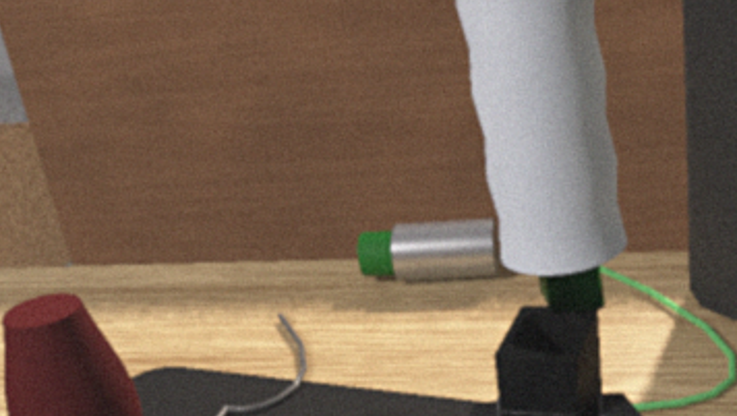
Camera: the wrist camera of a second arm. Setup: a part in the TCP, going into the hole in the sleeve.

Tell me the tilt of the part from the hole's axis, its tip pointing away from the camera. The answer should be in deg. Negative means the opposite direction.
-1

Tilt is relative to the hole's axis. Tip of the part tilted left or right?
Right

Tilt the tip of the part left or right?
Left

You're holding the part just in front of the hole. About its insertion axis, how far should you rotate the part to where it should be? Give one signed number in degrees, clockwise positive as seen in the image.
+23°

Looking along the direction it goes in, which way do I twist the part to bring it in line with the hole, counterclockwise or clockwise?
Twist it 23° clockwise.

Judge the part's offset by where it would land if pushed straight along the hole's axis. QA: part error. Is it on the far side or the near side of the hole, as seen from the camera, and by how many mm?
Far side, 1.8 mm

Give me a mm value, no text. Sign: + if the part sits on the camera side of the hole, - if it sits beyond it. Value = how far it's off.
-1.8

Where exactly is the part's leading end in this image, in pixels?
(571, 298)

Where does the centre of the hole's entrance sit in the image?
(547, 331)

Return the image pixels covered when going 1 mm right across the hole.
6.1

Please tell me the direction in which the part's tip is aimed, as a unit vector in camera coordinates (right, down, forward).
[0.17, 0.89, 0.43]

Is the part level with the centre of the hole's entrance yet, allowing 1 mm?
No

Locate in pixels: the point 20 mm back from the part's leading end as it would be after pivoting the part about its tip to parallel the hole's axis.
(563, 179)

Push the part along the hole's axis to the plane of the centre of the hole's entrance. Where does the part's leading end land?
(572, 324)
